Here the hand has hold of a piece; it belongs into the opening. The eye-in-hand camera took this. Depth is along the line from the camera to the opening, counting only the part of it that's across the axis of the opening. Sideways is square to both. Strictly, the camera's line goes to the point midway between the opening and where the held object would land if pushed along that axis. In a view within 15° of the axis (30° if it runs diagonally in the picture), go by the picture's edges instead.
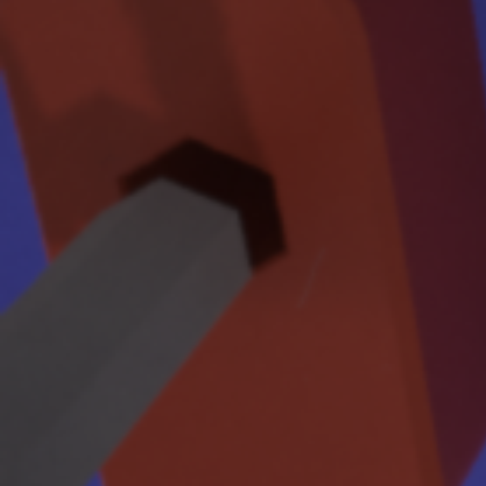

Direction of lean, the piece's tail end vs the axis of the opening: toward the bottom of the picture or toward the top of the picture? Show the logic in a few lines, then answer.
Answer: Tip at (180, 240)
20 mm back along its center line: (41, 397)
If it were straight, that would be at (37, 382)
The difference has a component of 13.9 px toward the bottom of the picture
At about 13.31 px/mm, that's 13.9 / 13.31 = 1.0 mm
Its tail end leans asin(1.0 / 20) = 3° that way, so its tip points toward the top of the picture
=> Down

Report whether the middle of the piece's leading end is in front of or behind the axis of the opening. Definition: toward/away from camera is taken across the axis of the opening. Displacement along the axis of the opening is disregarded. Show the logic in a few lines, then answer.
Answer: Tip at (180, 240), opening at (203, 216)
Gap along the axis ≈ 2.0 mm
Pushed straight in, it lands at (192, 229)
Its miss has a component of 17.3 px away from the viewer
Scale that way ≈ 9.52 px/mm
Offset = 17.3 / 9.52 = 1.8 mm
=> Behind

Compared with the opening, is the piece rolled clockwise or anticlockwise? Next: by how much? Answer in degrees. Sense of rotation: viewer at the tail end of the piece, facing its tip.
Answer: 1 degree clockwise
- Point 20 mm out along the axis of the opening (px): (65, 352)
